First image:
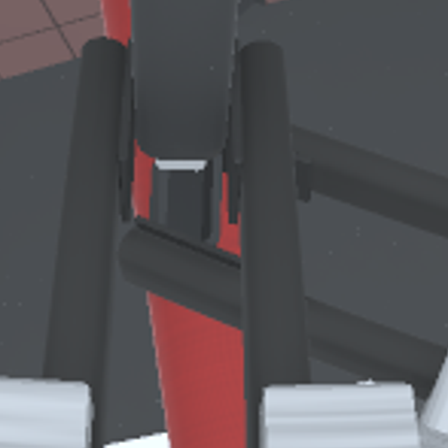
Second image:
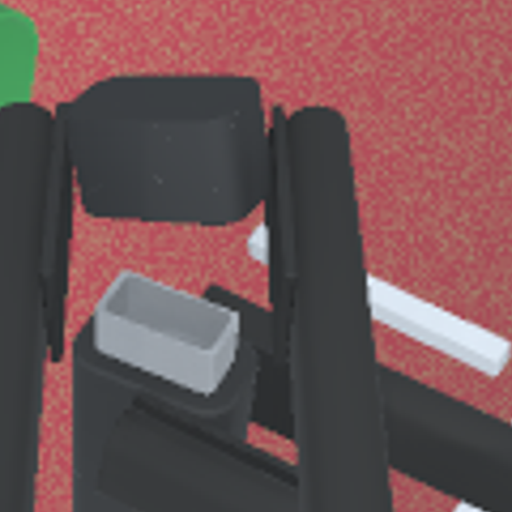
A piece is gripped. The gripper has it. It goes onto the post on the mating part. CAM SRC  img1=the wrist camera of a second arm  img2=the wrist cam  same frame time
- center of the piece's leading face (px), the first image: [190, 195]
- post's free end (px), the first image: [181, 128]
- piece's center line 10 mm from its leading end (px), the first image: [182, 203]
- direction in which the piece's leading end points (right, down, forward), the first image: [0.19, -0.36, -0.91]
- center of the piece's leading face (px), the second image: [179, 197]
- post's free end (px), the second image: [168, 312]
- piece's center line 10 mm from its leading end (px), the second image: [164, 125]
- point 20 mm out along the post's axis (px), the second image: [176, 207]
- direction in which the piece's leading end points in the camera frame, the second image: [0.16, 0.92, 0.35]
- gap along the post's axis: 24.0 mm
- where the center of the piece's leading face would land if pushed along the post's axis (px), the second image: [168, 325]
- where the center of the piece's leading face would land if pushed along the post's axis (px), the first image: [192, 133]
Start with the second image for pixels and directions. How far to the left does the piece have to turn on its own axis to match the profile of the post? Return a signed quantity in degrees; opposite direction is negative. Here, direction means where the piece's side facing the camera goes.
0
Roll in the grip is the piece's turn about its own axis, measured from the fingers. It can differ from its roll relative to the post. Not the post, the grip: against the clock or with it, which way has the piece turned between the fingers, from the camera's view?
with
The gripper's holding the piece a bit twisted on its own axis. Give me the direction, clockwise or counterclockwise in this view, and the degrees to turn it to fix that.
Counterclockwise, 27°
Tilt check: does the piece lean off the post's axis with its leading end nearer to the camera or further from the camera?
nearer
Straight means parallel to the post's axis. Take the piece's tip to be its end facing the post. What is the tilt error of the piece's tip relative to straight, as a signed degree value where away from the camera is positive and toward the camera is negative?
-16°
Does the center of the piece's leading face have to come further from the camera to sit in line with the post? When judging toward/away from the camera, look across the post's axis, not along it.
yes
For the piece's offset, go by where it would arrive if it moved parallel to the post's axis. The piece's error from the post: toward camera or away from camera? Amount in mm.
Toward camera, 2.4 mm.
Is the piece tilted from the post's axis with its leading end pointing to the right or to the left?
right
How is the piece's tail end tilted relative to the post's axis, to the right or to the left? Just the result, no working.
left
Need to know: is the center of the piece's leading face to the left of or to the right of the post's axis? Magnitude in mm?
right, 0.3 mm
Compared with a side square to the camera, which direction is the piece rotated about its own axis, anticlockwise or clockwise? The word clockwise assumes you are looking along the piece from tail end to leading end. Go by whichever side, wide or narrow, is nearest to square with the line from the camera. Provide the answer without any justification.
clockwise
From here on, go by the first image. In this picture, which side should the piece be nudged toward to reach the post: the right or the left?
It should be nudged toward the left.
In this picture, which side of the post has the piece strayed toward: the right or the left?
It has strayed toward the right.
